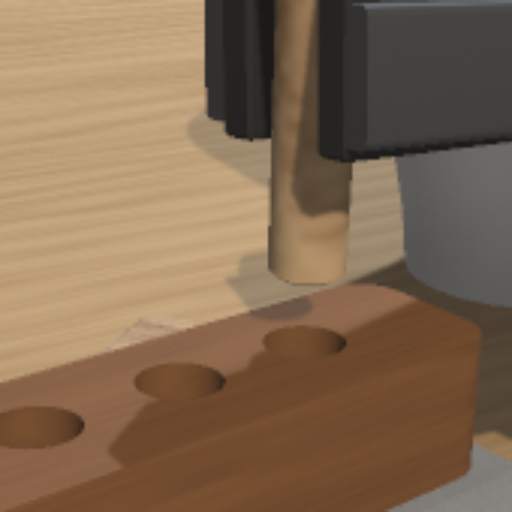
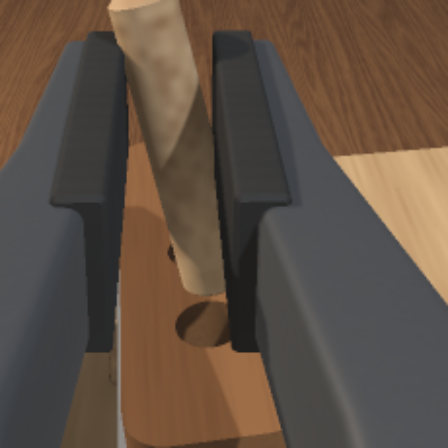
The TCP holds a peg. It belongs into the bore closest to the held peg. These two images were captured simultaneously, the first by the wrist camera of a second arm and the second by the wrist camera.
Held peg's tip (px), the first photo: (307, 268)
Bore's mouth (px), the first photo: (304, 341)
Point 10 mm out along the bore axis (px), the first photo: (308, 255)
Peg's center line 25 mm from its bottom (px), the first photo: (316, 53)
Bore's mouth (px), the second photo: (209, 323)
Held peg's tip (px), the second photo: (215, 278)
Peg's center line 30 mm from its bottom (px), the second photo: (158, 60)
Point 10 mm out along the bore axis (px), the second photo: (201, 259)
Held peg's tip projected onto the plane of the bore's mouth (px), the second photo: (221, 328)
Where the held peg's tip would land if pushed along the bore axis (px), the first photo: (304, 334)

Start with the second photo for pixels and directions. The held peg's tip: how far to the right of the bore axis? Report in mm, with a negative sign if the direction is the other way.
1.5

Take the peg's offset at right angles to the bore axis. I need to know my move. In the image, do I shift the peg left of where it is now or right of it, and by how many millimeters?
Left of it, 1.5 mm

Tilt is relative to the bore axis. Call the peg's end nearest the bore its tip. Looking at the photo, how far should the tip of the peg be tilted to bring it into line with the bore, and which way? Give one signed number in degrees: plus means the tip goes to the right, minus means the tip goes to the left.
-7°

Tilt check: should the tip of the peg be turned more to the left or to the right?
left

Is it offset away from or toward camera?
Toward

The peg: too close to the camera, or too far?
Too close

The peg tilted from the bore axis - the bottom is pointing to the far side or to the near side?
Near side

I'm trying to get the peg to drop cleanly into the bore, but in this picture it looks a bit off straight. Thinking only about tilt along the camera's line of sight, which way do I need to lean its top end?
Toward the camera
